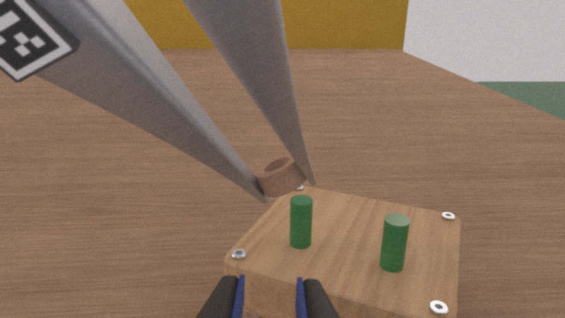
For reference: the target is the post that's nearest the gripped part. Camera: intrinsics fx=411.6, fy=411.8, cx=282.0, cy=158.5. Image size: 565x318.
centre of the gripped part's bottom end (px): (286, 184)
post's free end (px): (301, 199)
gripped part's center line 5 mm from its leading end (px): (280, 173)
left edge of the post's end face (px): (290, 199)
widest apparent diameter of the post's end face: 23 px
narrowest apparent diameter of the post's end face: 11 px
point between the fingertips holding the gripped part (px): (289, 189)
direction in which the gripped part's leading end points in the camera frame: [0.43, 0.85, 0.30]
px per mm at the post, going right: 2.7
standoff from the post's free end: 0.0081 m
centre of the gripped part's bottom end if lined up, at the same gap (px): (302, 180)
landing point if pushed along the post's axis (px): (286, 204)
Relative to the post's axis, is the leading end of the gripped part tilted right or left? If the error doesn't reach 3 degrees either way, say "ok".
right
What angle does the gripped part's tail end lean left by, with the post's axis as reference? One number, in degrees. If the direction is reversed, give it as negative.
26
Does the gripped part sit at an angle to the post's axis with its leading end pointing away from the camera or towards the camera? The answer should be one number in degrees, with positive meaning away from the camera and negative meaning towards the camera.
-2
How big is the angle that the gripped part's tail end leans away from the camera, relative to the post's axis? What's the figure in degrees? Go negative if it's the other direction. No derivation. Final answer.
2
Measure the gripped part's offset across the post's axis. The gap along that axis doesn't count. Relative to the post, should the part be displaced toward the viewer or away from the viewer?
Away from the viewer
